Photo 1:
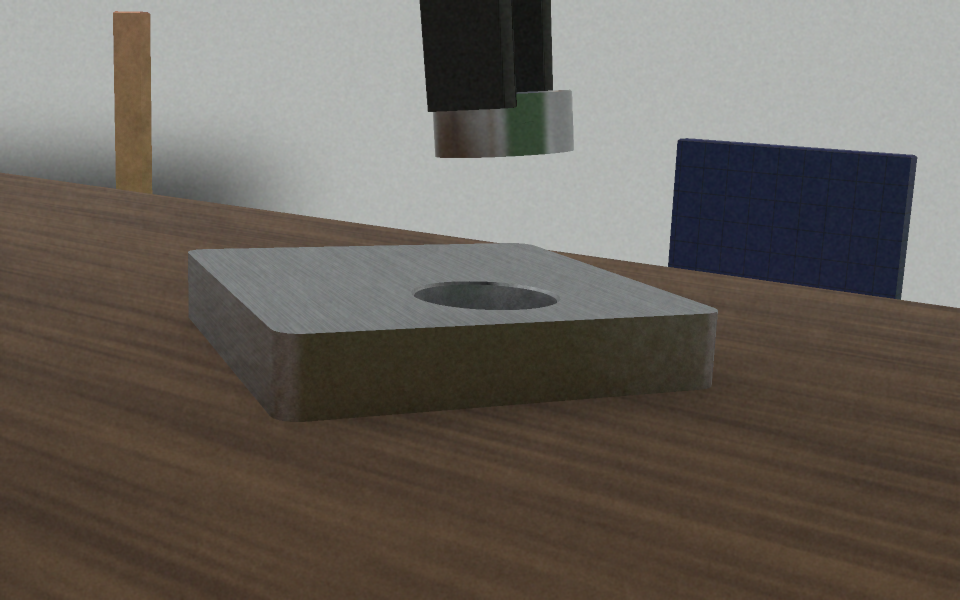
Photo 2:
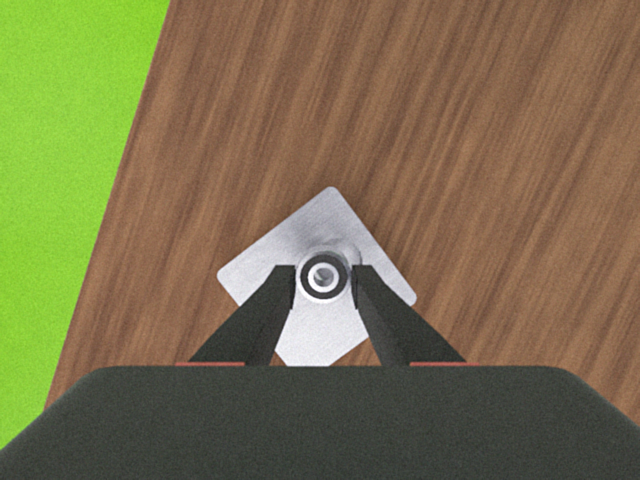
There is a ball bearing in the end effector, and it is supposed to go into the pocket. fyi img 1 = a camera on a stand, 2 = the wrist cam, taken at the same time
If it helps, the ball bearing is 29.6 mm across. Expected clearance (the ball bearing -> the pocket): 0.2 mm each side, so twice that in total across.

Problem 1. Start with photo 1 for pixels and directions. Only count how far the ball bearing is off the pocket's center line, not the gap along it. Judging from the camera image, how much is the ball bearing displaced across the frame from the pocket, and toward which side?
2.6 mm toward the right
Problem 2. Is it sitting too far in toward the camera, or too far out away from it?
Too far out away from it
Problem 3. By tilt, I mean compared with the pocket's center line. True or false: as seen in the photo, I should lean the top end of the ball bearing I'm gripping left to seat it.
False
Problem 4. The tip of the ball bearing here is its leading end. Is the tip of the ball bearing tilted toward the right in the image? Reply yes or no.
yes
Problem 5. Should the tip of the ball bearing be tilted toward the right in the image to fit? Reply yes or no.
no
